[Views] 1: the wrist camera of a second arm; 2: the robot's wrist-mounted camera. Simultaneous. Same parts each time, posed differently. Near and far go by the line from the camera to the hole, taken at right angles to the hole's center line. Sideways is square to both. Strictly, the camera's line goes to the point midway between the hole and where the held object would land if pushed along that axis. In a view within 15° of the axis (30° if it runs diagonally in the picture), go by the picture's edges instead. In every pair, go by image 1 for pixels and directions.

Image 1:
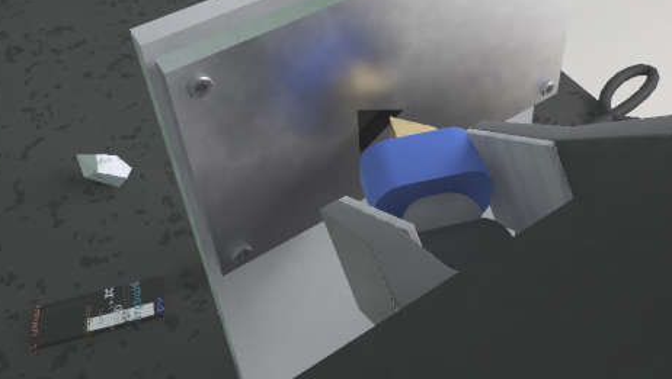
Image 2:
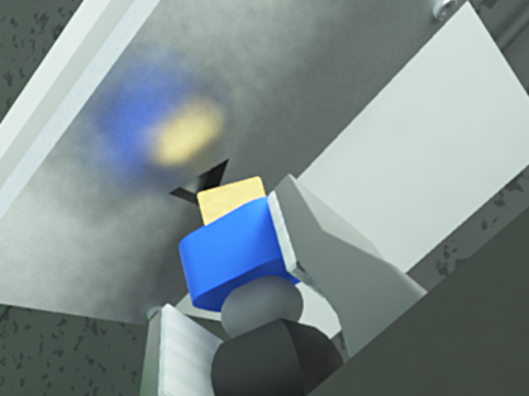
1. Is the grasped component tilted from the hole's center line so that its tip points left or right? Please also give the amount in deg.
16.7° right
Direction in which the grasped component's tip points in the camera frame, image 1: [-0.23, -0.59, 0.77]

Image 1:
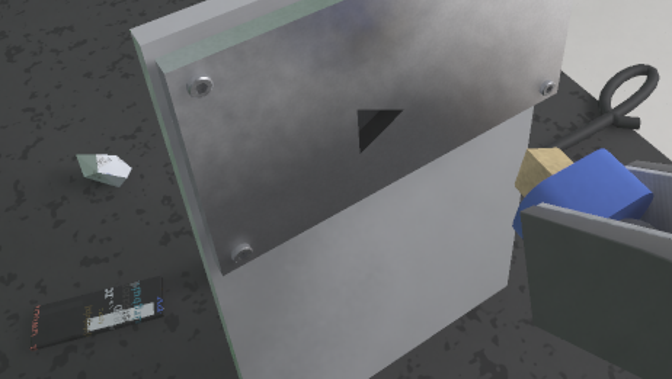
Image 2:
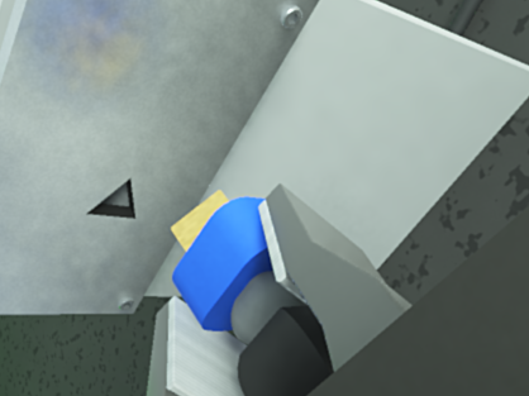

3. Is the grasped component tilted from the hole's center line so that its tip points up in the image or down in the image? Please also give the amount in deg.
3.7° up

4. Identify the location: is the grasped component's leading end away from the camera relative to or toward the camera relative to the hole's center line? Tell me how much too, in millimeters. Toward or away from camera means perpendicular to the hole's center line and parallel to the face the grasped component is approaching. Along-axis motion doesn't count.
11.1 mm away
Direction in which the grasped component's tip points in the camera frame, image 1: [-0.54, -0.59, 0.60]

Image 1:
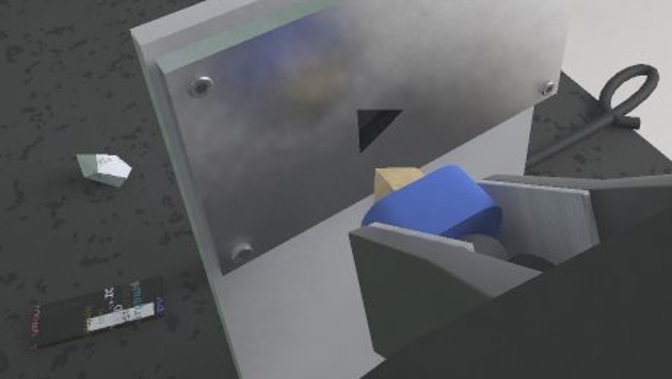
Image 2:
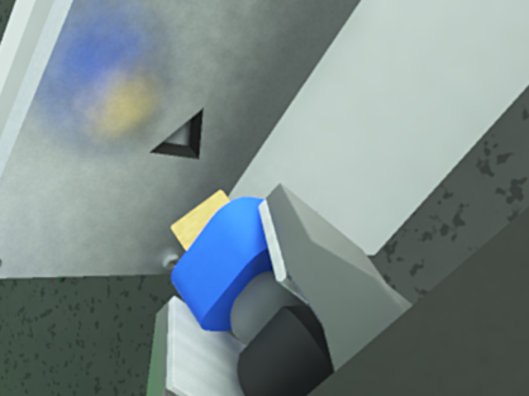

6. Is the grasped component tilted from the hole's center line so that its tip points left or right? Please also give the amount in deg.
0.0°

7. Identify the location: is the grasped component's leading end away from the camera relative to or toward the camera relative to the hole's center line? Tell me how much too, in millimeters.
4.1 mm toward
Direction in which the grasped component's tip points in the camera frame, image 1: [-0.54, -0.51, 0.67]

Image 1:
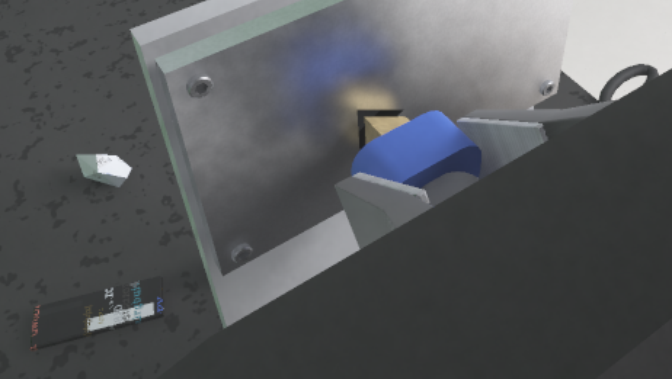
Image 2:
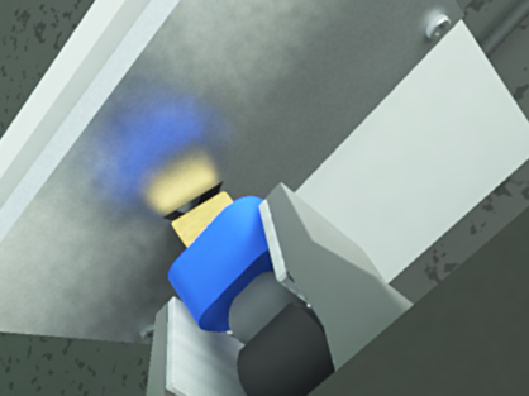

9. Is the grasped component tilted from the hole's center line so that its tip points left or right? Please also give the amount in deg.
0.0°

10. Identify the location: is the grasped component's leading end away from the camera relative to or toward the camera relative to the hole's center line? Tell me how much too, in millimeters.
0.0 mm
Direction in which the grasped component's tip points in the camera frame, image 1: [-0.54, -0.51, 0.67]

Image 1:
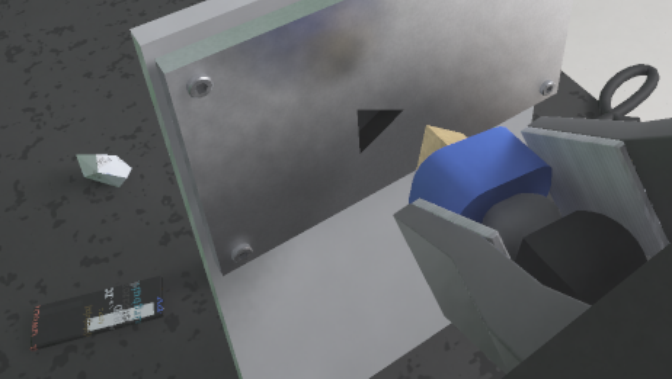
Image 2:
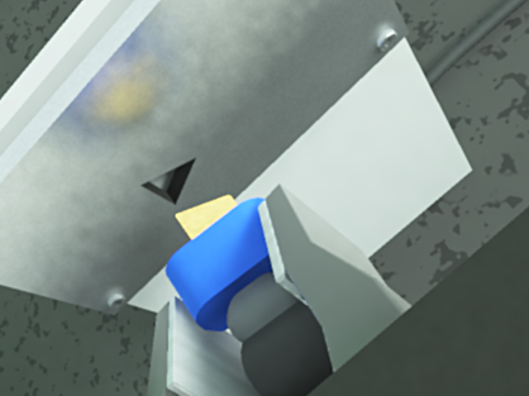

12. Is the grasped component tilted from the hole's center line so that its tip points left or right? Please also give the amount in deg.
0.0°

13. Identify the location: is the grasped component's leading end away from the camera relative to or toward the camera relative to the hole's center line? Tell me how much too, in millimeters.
5.8 mm toward
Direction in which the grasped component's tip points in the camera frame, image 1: [-0.54, -0.51, 0.67]

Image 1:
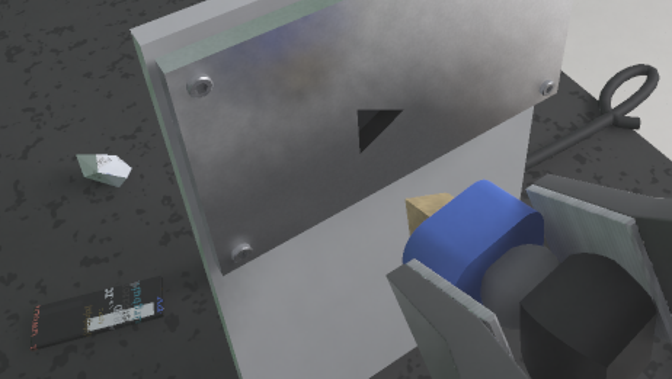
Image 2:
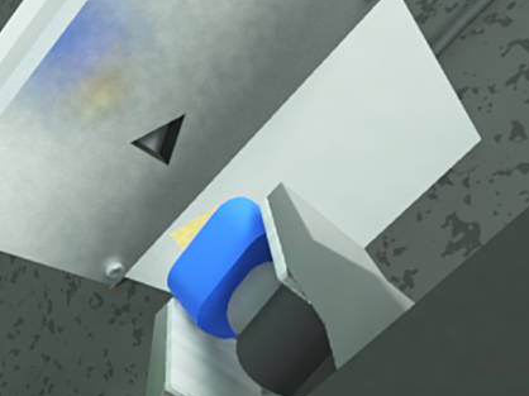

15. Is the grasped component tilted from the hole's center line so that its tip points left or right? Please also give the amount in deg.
10.5° left
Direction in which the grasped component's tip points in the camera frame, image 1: [-0.64, -0.33, 0.70]
